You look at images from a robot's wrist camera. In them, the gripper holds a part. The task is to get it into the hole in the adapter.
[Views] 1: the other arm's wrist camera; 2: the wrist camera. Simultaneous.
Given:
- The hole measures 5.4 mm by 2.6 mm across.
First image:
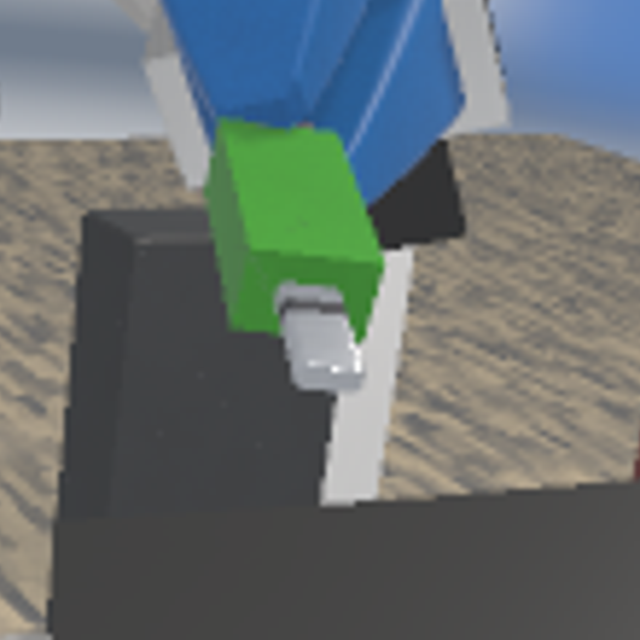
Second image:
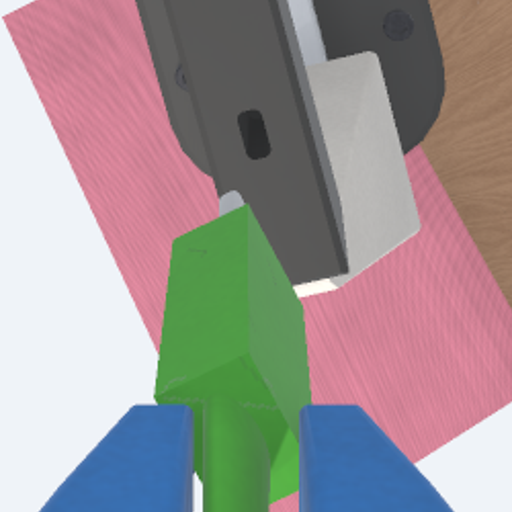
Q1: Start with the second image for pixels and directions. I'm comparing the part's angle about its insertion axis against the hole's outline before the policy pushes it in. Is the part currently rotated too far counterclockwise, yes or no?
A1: Yes.
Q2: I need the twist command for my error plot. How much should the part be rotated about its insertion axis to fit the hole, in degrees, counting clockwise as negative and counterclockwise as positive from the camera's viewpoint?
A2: -12°
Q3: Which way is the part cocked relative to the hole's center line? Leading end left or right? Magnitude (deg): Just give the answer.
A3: left, 1°
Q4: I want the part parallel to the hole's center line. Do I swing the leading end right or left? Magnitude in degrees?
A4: right, 1°
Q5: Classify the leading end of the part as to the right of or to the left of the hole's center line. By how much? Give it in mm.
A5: left, 1.1 mm
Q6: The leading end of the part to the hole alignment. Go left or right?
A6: right
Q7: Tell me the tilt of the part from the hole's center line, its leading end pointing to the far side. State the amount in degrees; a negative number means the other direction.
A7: 2
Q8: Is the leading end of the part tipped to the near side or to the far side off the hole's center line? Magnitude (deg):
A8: far side, 2°
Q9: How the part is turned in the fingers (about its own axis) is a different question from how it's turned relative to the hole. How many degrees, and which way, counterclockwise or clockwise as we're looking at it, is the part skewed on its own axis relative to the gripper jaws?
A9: 27 degrees counterclockwise
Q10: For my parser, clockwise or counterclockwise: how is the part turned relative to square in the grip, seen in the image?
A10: counterclockwise
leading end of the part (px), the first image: (330, 379)
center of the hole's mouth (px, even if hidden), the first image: (365, 561)
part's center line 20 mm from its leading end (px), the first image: (289, 228)
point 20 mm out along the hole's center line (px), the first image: (322, 361)
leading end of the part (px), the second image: (238, 214)
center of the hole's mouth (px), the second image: (254, 134)
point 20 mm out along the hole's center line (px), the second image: (251, 232)
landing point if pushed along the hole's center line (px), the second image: (243, 137)
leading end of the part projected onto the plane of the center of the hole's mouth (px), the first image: (366, 546)
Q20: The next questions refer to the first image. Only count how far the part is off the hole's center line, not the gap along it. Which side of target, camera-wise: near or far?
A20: Near.
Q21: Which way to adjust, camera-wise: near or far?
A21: Far.
